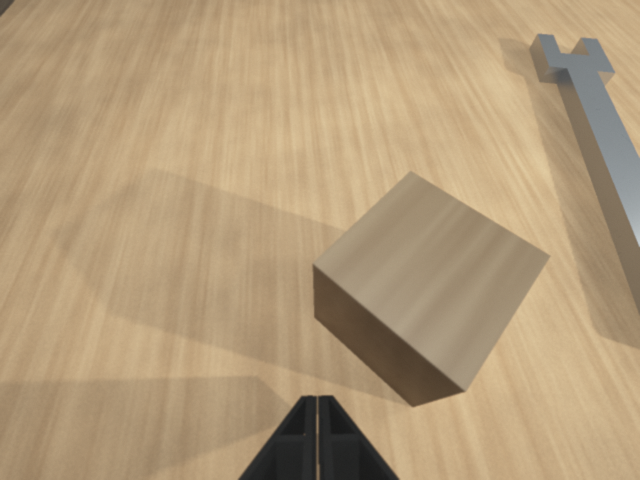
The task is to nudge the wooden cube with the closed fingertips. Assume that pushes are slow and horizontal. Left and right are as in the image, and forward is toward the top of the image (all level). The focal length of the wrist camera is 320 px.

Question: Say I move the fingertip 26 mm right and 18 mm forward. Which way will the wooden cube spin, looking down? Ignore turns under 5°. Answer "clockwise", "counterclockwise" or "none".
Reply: counterclockwise
